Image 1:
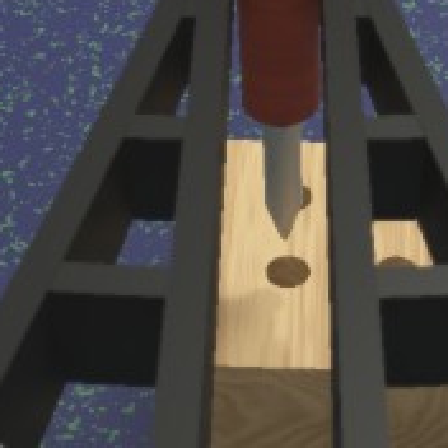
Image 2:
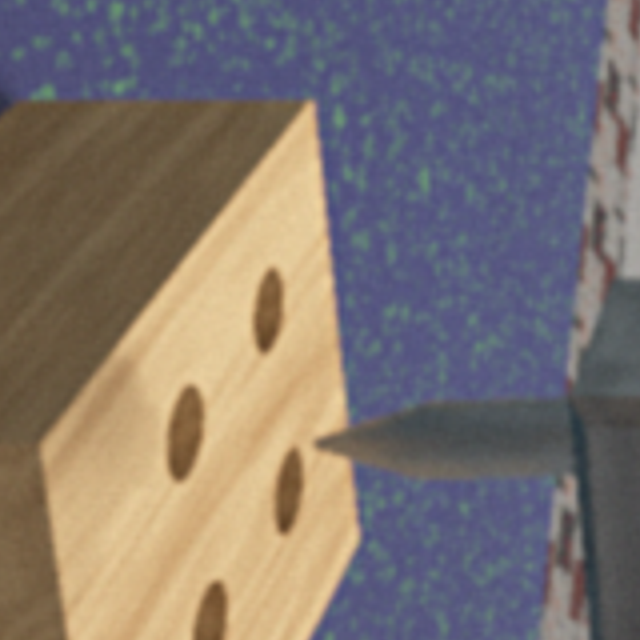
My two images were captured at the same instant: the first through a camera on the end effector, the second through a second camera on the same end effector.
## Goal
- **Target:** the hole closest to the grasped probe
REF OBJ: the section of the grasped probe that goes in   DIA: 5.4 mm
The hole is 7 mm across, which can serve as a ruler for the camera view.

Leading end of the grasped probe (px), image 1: [284, 238]
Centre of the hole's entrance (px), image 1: [287, 271]
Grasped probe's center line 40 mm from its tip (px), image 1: [279, 36]
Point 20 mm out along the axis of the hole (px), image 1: [288, 187]
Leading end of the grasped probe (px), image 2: [314, 443]
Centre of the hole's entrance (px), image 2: [185, 433]
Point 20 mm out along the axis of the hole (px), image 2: [455, 434]
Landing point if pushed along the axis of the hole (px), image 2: [174, 443]
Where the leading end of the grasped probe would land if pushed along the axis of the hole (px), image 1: [284, 280]
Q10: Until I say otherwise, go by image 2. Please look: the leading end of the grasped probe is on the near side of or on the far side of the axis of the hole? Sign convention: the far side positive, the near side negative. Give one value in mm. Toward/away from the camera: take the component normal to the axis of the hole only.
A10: -1.8
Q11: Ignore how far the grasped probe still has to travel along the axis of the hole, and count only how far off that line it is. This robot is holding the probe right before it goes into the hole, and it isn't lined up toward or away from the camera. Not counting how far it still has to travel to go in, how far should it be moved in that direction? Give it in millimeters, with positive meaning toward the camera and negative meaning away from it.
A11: -1.8 mm
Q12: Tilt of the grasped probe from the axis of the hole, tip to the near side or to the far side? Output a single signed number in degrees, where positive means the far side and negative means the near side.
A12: 0
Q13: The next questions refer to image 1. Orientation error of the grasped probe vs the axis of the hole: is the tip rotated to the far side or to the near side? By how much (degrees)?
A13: Near side, 1°
